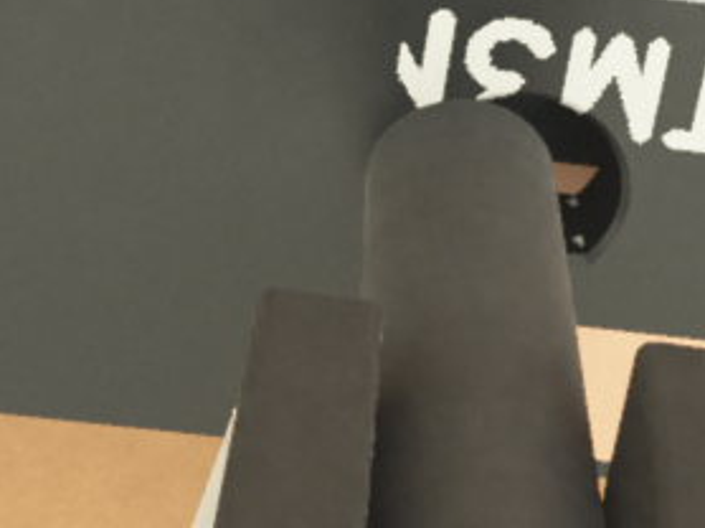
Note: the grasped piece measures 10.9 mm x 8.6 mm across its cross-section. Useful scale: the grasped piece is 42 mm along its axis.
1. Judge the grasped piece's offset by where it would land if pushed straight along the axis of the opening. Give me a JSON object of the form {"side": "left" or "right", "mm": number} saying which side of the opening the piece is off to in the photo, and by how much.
{"side": "left", "mm": 3.2}

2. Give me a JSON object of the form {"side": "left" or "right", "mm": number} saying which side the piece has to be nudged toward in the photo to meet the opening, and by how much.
{"side": "right", "mm": 3.2}

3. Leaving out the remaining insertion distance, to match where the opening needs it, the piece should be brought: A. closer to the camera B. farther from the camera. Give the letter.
B
